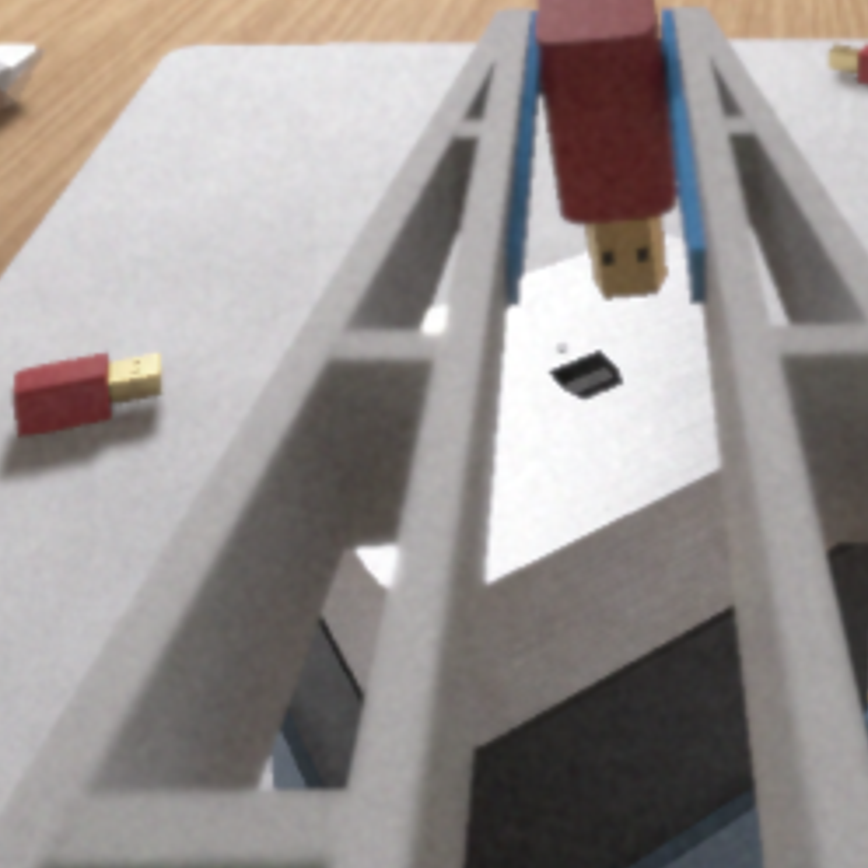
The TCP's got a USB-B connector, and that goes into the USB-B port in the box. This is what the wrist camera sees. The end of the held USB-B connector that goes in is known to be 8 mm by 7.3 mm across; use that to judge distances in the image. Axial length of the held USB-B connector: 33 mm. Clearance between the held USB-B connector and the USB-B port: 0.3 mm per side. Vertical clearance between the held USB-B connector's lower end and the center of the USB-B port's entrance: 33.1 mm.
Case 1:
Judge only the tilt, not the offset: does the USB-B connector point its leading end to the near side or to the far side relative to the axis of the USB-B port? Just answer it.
far side
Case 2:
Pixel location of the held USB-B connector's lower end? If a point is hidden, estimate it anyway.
(630, 275)
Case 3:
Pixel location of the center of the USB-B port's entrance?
(588, 375)
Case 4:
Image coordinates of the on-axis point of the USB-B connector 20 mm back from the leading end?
(609, 117)
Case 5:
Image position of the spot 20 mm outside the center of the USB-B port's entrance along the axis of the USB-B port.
(586, 241)
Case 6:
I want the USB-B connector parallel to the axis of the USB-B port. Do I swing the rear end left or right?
right
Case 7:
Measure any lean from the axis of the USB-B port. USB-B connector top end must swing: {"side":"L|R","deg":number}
{"side":"R","deg":6}
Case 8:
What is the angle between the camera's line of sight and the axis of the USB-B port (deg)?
53
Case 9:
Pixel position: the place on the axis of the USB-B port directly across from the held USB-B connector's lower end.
(584, 148)
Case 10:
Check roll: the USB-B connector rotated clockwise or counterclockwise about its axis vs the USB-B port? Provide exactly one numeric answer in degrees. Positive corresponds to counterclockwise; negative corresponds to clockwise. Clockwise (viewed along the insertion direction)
-32
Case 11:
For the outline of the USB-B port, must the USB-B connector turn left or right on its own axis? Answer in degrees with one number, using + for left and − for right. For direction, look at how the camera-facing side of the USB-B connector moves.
-32
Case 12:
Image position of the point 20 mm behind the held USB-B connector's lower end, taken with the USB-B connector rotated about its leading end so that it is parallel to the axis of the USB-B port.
(628, 101)
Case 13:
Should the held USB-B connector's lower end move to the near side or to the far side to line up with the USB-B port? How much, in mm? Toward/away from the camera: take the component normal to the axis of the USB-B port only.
27.2 mm to the far side
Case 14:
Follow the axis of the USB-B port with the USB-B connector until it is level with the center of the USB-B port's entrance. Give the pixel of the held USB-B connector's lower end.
(632, 534)
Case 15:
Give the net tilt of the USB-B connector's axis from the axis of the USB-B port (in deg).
10
